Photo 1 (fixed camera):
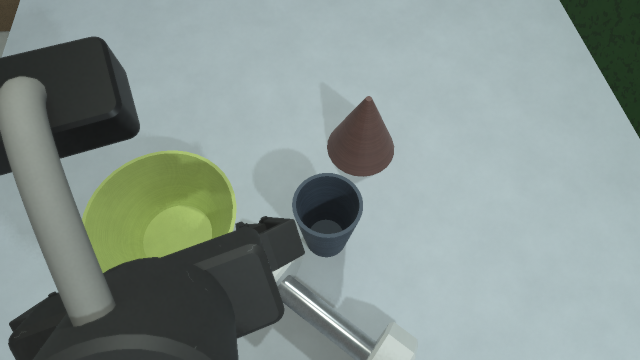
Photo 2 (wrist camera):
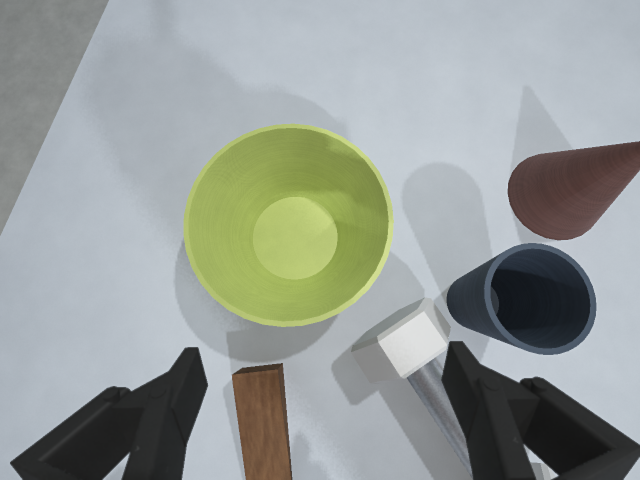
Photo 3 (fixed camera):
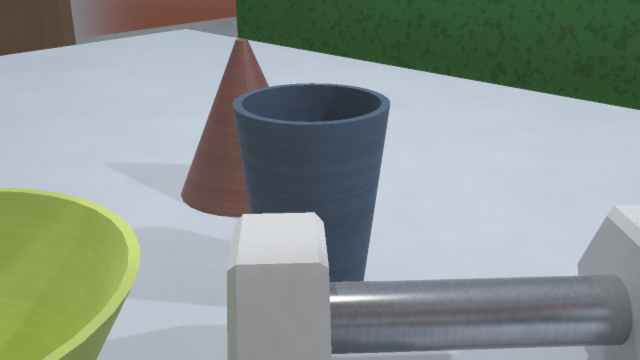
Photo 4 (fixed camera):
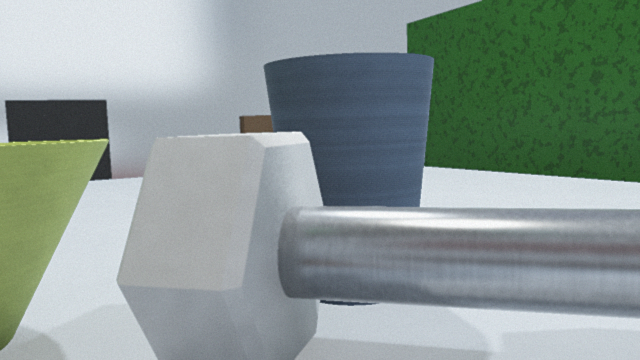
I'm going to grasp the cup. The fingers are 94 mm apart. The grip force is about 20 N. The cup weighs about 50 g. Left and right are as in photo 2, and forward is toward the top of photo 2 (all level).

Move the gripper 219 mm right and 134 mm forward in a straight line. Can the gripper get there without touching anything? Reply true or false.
true
